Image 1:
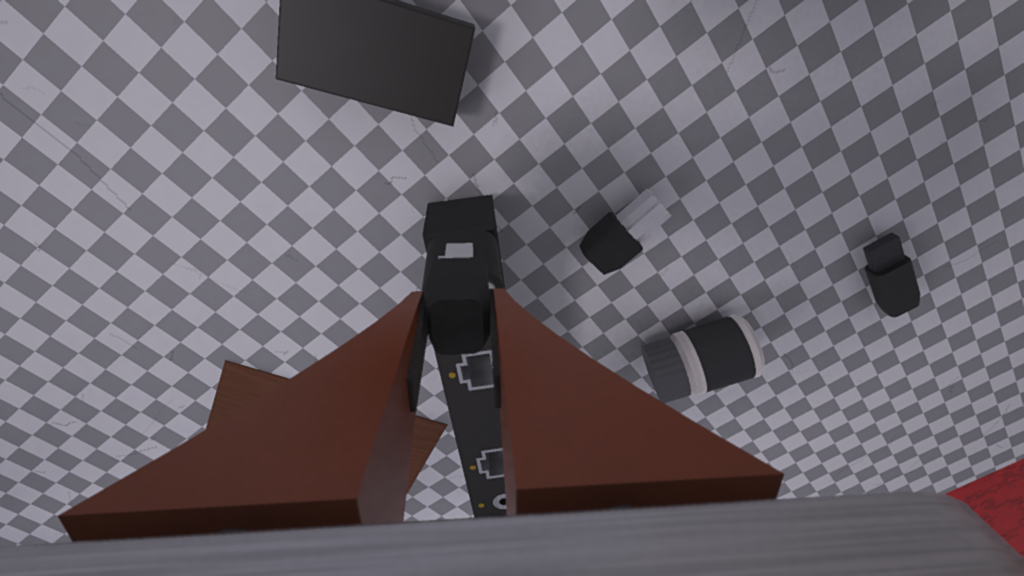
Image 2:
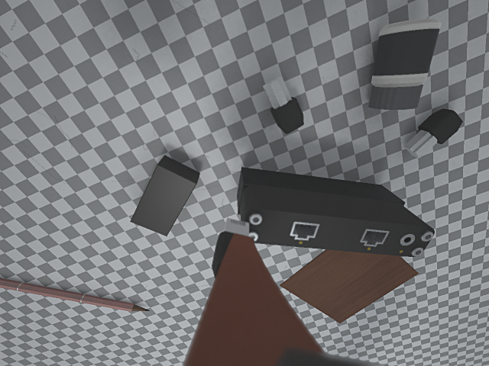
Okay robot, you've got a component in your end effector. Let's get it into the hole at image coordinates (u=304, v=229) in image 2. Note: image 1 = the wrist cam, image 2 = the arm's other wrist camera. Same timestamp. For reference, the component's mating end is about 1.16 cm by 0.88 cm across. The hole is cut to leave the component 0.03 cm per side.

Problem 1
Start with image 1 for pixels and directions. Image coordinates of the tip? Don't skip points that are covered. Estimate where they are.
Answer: (460, 263)

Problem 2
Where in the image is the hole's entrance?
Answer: (480, 370)

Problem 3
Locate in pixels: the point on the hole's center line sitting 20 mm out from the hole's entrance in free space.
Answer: (482, 419)

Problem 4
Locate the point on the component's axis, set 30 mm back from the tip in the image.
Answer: (457, 321)

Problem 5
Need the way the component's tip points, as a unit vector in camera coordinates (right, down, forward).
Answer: [-0.07, -0.44, 0.89]

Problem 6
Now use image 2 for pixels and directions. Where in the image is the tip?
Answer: (236, 225)

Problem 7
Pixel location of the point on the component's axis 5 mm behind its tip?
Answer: (236, 231)

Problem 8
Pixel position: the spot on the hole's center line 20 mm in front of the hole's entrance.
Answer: (317, 256)

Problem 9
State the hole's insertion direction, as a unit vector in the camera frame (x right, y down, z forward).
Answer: [-0.06, -0.44, 0.90]

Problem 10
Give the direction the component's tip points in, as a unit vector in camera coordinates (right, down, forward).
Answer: [0.02, -0.43, 0.90]

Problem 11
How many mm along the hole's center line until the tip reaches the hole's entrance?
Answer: 1.6 mm

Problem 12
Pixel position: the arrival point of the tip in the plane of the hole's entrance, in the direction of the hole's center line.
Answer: (236, 223)

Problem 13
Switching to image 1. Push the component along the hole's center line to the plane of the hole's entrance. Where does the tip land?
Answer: (460, 260)

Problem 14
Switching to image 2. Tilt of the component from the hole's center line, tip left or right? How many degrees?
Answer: Right, 4°

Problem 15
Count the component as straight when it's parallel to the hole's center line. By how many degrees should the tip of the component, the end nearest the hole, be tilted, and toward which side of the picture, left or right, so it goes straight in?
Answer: 4° to the left

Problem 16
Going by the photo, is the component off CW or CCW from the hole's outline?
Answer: It's off 6° CW.

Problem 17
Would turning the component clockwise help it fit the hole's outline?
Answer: No.

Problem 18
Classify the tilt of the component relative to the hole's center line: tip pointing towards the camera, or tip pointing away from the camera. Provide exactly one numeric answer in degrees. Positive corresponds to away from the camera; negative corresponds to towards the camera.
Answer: 2

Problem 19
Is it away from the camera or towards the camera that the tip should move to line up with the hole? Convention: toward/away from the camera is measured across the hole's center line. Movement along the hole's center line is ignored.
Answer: Away

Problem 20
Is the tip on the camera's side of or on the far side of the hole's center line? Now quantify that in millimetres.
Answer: Camera's side, 15.5 mm

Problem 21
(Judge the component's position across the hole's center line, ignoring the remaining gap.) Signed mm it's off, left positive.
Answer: 34.5 mm

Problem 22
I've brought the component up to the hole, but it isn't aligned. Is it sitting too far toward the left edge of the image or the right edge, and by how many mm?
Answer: The left edge, 34.5 mm

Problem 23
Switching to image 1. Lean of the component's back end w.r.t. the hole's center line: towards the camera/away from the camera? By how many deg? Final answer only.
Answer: Towards, 4°

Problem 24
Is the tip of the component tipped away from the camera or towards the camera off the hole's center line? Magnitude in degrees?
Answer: Away, 4°
